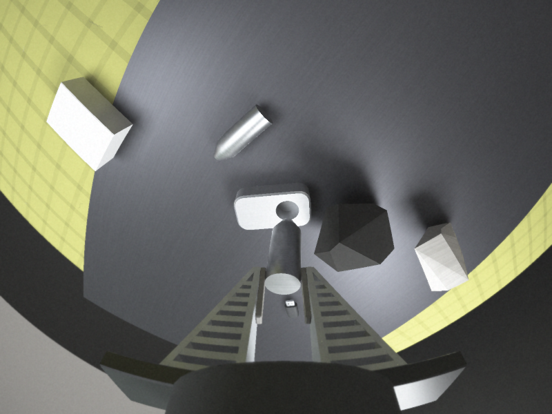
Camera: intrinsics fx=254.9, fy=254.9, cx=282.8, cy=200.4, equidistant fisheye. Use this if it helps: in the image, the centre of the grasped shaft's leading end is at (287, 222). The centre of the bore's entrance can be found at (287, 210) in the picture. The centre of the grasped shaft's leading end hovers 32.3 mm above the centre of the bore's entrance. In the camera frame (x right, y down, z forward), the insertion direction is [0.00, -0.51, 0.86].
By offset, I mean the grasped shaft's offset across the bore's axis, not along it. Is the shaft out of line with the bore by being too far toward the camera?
Yes

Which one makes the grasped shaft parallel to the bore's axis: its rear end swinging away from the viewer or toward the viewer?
toward

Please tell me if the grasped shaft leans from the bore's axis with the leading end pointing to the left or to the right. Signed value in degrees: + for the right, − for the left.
4

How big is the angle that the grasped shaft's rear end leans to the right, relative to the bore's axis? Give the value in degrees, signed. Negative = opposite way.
-4
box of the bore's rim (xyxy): [275, 200, 299, 220]
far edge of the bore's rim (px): (287, 220)
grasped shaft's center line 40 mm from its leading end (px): (282, 282)
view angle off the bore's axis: 33°
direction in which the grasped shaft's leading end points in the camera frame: [0.06, -0.57, 0.82]
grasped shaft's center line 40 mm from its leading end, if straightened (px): (288, 279)
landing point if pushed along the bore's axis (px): (286, 192)
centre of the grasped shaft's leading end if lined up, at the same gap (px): (288, 242)
